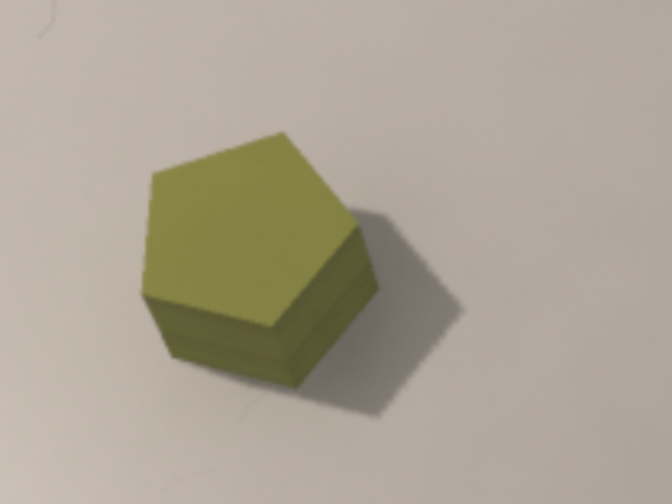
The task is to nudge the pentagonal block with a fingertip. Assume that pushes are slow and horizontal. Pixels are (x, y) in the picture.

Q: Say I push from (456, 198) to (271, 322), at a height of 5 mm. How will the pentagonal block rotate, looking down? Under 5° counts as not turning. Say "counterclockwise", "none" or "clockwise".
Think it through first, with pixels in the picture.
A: In the picture, it goes mostly left.
The center of mass is at (254, 262). Projected to the push's height, it's at (263, 285).
The push's line passes below the center of mass.
Pushing left, below the center of mass, turns it clockwise.
Answer: clockwise
